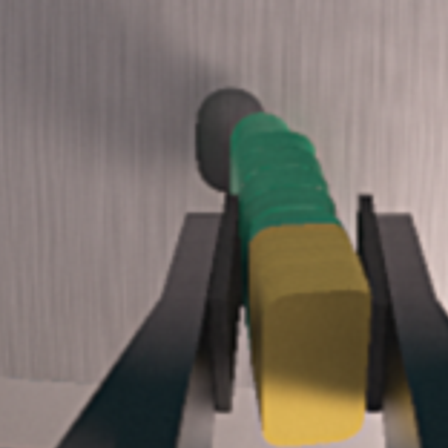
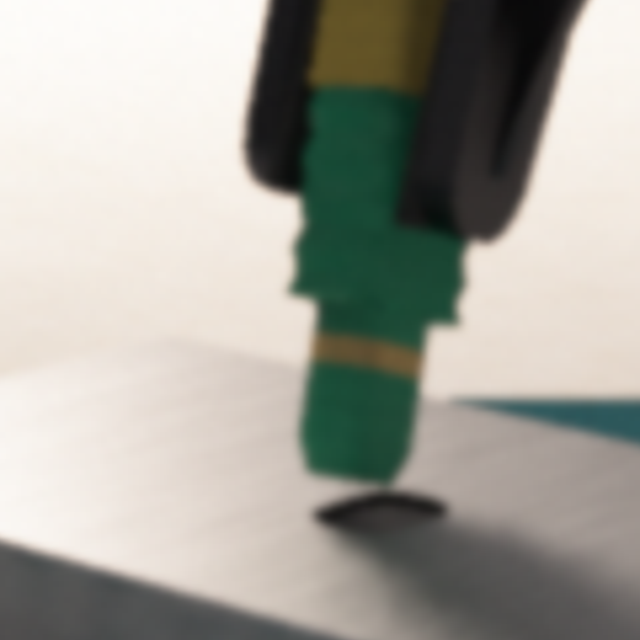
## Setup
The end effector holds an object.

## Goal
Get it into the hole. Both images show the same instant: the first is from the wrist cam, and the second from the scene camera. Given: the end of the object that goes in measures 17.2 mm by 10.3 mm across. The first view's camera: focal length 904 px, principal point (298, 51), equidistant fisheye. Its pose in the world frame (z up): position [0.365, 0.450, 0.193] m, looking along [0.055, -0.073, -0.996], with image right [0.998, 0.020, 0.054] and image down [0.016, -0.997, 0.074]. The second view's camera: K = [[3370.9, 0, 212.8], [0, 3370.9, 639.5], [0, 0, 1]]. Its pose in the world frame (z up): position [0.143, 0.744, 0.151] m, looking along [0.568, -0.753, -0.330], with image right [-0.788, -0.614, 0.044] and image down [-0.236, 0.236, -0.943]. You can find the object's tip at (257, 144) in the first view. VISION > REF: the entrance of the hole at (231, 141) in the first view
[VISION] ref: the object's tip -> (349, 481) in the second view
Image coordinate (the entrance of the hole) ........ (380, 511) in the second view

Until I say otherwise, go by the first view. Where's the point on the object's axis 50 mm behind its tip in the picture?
(303, 323)

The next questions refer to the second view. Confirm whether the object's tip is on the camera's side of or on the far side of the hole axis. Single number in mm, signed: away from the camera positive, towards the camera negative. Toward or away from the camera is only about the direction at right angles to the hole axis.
2.8

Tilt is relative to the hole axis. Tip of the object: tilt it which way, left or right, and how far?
5° to the right

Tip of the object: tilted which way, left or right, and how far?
5° to the left

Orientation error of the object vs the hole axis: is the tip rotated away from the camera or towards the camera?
Towards

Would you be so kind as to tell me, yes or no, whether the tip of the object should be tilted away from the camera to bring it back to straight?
Yes

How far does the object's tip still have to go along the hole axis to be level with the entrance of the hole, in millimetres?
2.8 mm

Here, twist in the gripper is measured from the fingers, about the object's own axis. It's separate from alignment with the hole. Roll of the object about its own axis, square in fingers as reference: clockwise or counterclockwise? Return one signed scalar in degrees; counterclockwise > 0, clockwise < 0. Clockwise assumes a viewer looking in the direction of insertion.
-2

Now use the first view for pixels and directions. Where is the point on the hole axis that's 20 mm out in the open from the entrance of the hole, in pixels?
(228, 162)

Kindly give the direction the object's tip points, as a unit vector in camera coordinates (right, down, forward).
[-0.16, -0.38, 0.91]

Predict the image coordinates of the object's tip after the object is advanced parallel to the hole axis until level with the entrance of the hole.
(257, 142)

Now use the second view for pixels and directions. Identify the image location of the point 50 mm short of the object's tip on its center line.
(408, 71)

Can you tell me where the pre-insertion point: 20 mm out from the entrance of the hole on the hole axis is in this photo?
(390, 350)

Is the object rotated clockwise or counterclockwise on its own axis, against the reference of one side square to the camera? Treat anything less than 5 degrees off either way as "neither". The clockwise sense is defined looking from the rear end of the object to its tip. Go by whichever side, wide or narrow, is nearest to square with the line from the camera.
Clockwise

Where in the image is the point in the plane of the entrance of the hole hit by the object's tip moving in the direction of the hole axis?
(348, 502)

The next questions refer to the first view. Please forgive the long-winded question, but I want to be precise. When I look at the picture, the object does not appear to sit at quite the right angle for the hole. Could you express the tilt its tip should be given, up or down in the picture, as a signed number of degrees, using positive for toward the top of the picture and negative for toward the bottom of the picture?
-18°
